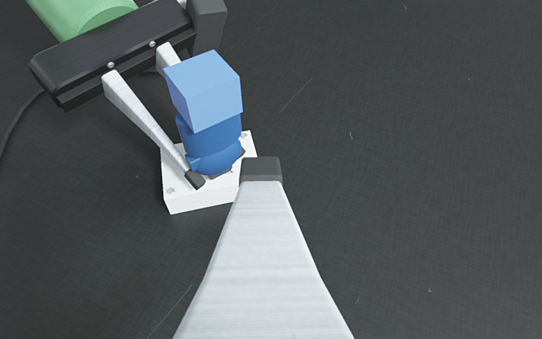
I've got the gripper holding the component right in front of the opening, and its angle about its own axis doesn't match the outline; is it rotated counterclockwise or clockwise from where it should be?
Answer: It's rotated 20° counterclockwise from where it should be.

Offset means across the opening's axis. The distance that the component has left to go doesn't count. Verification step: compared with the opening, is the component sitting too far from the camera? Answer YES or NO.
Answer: NO
